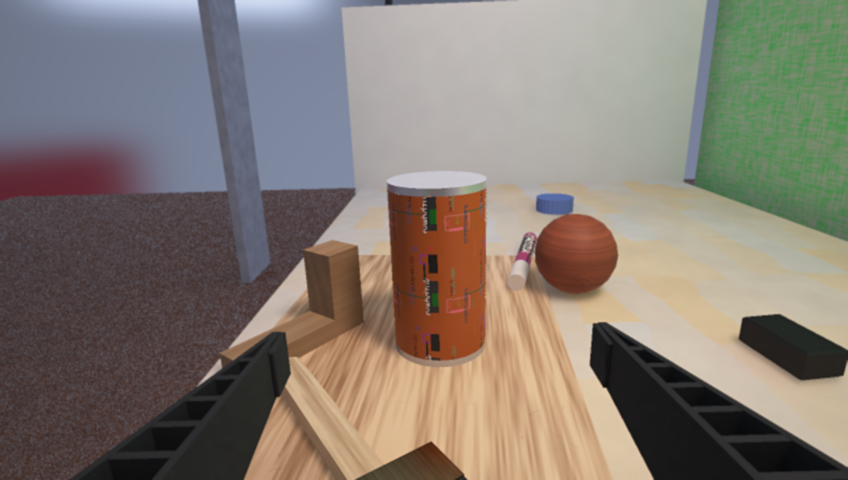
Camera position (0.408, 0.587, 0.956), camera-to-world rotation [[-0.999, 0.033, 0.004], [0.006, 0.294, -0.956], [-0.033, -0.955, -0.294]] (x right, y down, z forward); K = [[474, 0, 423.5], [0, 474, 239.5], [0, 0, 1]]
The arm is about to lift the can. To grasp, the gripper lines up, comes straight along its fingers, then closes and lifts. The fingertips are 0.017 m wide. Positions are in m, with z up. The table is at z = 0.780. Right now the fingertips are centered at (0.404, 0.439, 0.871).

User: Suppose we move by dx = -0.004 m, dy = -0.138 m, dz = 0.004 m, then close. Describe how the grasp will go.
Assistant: It slips out as the fingers close.

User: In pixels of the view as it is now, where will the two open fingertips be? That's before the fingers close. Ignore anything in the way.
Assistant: (353, 232) and (522, 226)

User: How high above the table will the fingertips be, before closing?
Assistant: 0.095 m
